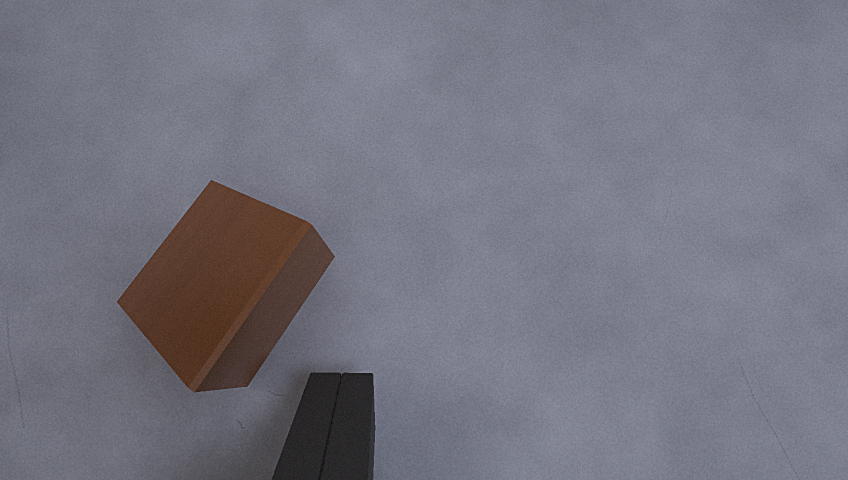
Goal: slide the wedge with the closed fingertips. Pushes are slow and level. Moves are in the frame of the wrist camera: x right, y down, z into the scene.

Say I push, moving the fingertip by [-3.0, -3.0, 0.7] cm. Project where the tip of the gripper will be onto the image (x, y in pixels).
[252, 297]

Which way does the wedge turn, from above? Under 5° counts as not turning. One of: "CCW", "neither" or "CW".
neither
